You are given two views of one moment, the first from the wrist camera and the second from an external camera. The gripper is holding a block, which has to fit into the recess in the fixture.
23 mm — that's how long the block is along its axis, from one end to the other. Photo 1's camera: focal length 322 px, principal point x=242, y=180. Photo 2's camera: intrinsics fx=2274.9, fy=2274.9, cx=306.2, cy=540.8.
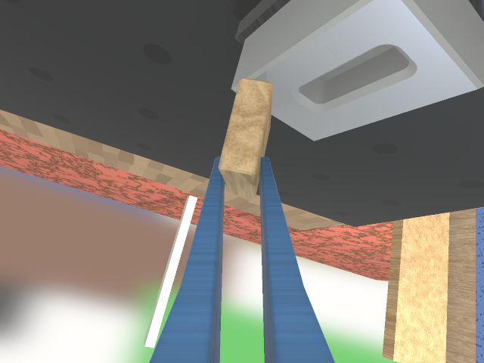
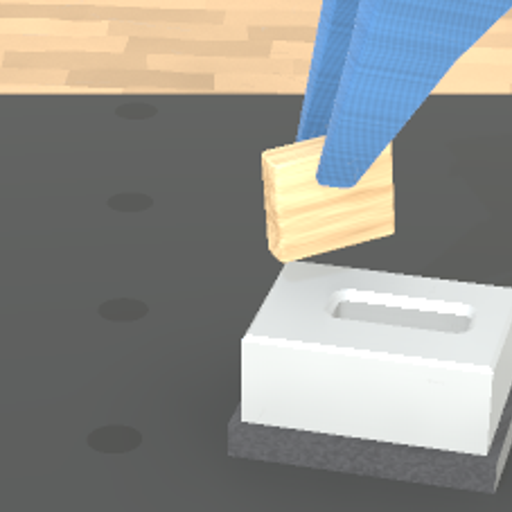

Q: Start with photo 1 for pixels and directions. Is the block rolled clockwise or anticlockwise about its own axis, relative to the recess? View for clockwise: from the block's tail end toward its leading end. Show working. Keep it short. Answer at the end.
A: Across its leading end, its midline runs from x=244, y=103 to x=270, y=108
Matched to the recess, that would run from x=246, y=100 to x=267, y=111
So it's rolled about 38° anticlockwise
Final answer: Anticlockwise
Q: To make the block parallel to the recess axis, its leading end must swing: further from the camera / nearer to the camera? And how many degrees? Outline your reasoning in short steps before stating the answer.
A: If it were straight, the block would be seen about 58° from end-on
It's seen about 63° from end-on
Its tail end leans 63 - 58 = 5° further from the camera, so its leading end points nearer to the camera
Final answer: Further, 5 degrees
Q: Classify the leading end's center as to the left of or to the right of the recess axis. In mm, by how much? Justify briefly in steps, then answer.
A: Leading end at x=257, y=106, recess at x=346, y=84
Gap along the axis ≈ 7.3 mm
Pushed straight in, it lands at x=262, y=84
Its miss has a component of 82.6 px to the left
Scale that way ≈ 3.72 px/mm
Offset = 82.6 / 3.72 = 22.2 mm
Final answer: Left, 22.2 mm
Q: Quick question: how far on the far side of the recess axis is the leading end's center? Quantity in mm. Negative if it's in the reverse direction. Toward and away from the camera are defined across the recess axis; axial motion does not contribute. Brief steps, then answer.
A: Photo 1: leading end at x=257, y=106, recess at x=346, y=84
Photo 2: leading end at x=332, y=241, recess at x=401, y=311
Let g be the gap along the axis, d the offset away from photo 1's camera, and s the offset to the right in photo 1
s ≈ -22.2 mm
In photo 1 it looks 7.2 mm out along the axis: 0.79 g + 0.6 d + 0.09 s = 7.2
In photo 2 it looks 14.3 mm out along the axis: 0.88 g - 0.22 d - 0.41 s = 14.3
Solving: g = 7.3 mm, d = 5.7 mm
Final answer: 5.7
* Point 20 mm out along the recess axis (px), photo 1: x=336, y=153
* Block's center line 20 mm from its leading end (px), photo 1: x=241, y=174
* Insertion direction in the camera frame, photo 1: [0.23, -0.92, 0.32]
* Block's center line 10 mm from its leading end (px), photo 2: x=329, y=200
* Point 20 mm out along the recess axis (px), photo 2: x=405, y=225
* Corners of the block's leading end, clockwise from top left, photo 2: x=269, y=249, x=379, y=219, x=394, y=233, x=283, y=263
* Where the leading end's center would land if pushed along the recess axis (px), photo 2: x=331, y=271
